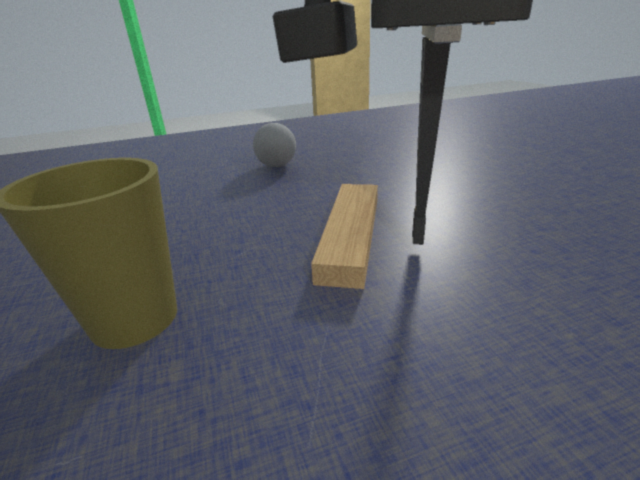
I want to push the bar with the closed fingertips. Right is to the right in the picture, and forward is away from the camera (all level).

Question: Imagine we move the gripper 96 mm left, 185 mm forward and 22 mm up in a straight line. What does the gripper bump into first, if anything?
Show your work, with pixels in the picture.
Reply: Path of the gripper's tip: (417, 238) to (289, 140)
Height above the table: 8 mm to 29 mm
After 45 mm, a finger hits the bar at (374, 208).
Answer: The bar
